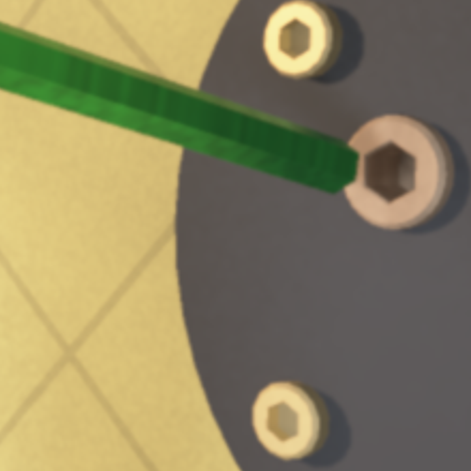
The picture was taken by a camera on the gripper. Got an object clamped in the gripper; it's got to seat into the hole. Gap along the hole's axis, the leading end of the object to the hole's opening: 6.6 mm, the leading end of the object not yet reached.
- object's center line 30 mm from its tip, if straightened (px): (67, 180)
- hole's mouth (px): (389, 172)

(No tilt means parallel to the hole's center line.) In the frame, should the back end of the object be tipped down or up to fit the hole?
down

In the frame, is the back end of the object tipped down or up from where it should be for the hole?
up
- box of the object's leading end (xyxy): [318, 142, 361, 193]

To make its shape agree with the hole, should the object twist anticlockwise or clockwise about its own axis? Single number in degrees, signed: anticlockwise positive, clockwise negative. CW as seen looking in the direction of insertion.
-2

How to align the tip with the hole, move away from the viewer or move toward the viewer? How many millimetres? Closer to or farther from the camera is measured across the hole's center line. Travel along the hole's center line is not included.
toward, 0.1 mm

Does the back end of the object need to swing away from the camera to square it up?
No

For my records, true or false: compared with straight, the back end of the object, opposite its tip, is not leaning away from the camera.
False
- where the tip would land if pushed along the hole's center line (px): (387, 165)
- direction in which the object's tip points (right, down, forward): [0.81, 0.20, 0.55]

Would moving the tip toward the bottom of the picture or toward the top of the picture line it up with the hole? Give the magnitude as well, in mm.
down, 0.5 mm
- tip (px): (340, 167)
